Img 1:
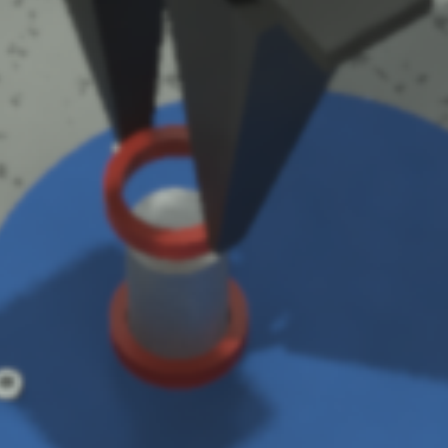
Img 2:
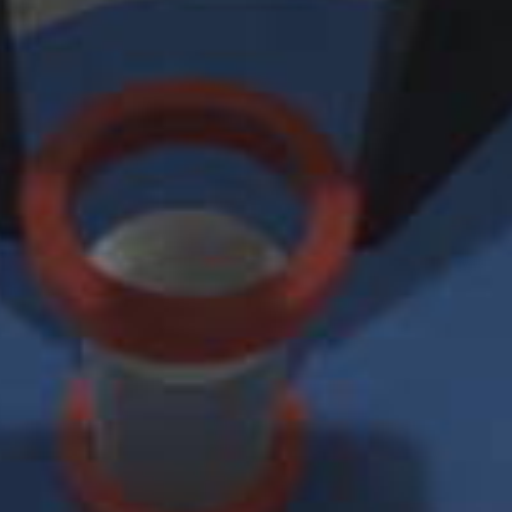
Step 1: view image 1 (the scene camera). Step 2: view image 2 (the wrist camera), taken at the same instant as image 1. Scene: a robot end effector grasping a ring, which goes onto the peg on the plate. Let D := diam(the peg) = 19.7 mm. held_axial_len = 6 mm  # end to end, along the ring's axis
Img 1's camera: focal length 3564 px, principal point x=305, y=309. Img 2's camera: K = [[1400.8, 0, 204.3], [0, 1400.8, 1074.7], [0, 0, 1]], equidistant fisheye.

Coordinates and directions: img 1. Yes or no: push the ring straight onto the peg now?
Yes. It's lined up and straight, so guide it straight on.
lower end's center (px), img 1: x=176, y=201
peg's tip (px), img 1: x=176, y=231
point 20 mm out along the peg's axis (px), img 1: x=175, y=169
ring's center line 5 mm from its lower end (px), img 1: x=176, y=186
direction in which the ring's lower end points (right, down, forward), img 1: [-0.02, 0.55, 0.83]
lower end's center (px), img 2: x=188, y=234
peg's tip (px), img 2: x=186, y=293
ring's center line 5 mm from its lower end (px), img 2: x=189, y=201
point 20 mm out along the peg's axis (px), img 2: x=190, y=163
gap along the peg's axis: 9.5 mm
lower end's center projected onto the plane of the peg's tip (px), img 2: x=186, y=291
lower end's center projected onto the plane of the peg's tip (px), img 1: x=177, y=231
